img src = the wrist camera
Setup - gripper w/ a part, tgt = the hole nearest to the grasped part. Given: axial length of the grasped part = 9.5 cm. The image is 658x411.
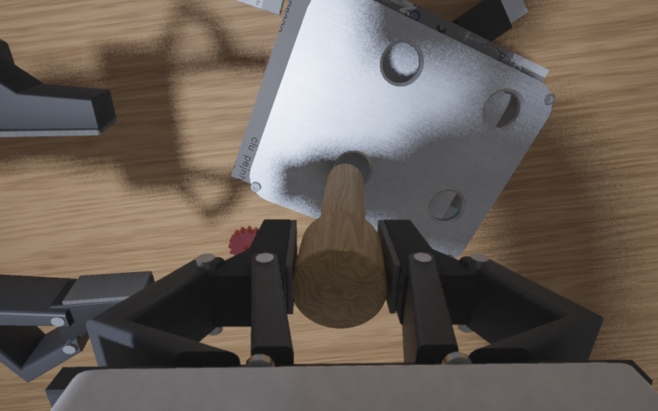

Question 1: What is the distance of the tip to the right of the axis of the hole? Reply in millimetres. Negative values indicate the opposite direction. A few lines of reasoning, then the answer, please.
Tip at (345, 179), hole at (352, 169)
Gap along the axis ≈ 10.3 mm
Pushed straight in, it lands at (344, 172)
Its miss has a component of 9.3 px to the left
Scale that way ≈ 1.9 px/mm
Offset = 9.3 / 1.9 = 4.9 mm
Final answer: -4.9
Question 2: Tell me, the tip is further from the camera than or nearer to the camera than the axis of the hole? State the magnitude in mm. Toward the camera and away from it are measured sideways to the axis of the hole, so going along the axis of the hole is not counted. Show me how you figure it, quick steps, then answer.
Tip at (345, 179), hole at (352, 169)
Gap along the axis ≈ 10.3 mm
Pushed straight in, it lands at (344, 172)
Its miss has a component of 1.3 px further from the camera
Scale that way ≈ 1.8 px/mm
Offset = 1.3 / 1.8 = 0.7 mm
Final answer: 0.7 mm further
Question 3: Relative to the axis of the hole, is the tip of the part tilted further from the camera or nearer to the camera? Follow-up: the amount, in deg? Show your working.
Tip at (345, 179)
50 mm back along its center line: (342, 221)
If it were straight, that would be at (352, 222)
The difference has a component of 2.1 px nearer to the camera
At about 2.36 px/mm, that's 2.1 / 2.36 = 0.9 mm
Its rear end leans asin(0.9 / 50) = 1° that way, so its tip points further from the camera
Final answer: 1 deg further
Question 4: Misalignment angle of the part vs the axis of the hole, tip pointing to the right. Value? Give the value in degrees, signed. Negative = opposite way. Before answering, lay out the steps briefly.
Tip at (345, 179)
50 mm back along its center line: (342, 221)
If it were straight, that would be at (352, 222)
The difference has a component of 9.4 px to the left
At about 2.62 px/mm, that's 9.4 / 2.62 = 3.6 mm
Its rear end leans asin(3.6 / 50) = 4° that way, so its tip points to the right
Final answer: 4
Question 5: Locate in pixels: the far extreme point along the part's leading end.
(347, 191)
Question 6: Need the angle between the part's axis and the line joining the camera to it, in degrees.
19
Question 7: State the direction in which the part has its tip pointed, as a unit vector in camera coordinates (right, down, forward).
[0.06, -0.39, 0.92]
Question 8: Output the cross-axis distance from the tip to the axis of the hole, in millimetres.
5.0
